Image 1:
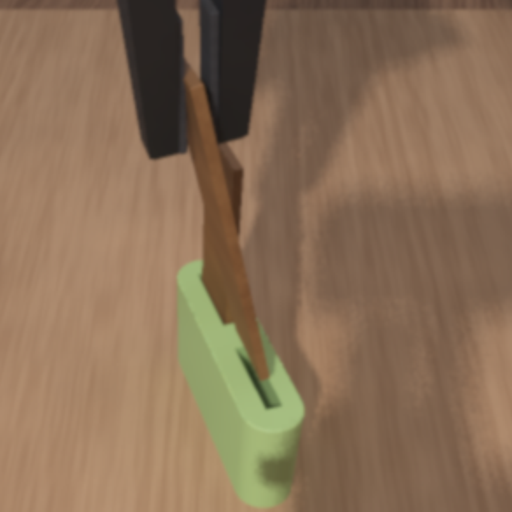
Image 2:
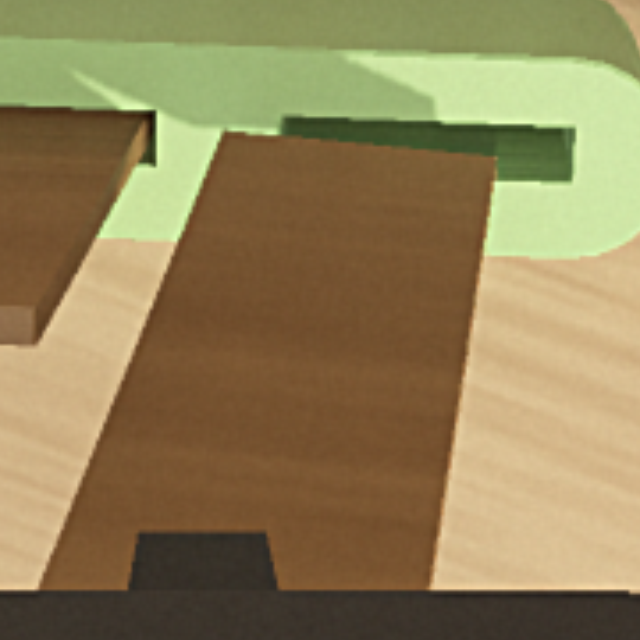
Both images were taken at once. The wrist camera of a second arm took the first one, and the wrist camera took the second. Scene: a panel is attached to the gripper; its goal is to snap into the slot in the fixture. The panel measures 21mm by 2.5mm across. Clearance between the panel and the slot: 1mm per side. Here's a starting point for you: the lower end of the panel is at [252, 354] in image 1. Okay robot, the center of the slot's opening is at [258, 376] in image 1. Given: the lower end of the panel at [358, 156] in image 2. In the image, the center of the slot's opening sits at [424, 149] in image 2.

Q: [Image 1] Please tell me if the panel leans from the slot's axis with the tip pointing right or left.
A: right

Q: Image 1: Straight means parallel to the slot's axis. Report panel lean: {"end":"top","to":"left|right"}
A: {"end":"top","to":"left"}

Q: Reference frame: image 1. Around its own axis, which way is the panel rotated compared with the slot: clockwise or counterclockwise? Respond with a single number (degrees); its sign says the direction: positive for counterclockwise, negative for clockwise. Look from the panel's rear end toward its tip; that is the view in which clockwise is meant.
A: -2

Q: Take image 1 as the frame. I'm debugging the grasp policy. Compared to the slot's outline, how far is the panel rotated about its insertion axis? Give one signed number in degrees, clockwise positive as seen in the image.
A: 2°

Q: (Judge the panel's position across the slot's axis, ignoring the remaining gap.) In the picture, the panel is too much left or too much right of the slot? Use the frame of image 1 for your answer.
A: Too much left

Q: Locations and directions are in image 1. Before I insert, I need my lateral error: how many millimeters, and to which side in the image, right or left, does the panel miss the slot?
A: 2 mm, left

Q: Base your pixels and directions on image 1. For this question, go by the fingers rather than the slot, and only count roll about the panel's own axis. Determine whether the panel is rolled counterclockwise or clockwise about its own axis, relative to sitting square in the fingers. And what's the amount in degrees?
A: 2 degrees clockwise

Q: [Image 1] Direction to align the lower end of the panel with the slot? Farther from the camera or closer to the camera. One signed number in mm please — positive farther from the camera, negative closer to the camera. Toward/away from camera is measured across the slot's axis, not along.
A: -5

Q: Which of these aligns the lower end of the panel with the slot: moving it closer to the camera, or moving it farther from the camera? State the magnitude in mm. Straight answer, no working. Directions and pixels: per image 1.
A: 5 mm closer
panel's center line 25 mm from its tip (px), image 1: [233, 275]
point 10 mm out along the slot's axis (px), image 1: [261, 347]
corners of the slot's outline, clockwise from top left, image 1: [234, 348], [251, 344], [282, 405], [265, 409]
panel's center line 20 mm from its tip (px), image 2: [320, 293]
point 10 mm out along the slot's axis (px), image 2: [422, 184]
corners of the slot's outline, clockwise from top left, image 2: [276, 115], [576, 126], [572, 183], [275, 171]
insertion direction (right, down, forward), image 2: [0.11, -0.25, 0.96]
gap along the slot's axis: 3 mm
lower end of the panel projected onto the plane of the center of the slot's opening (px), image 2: [359, 145]
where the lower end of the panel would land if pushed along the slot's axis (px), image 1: [251, 363]
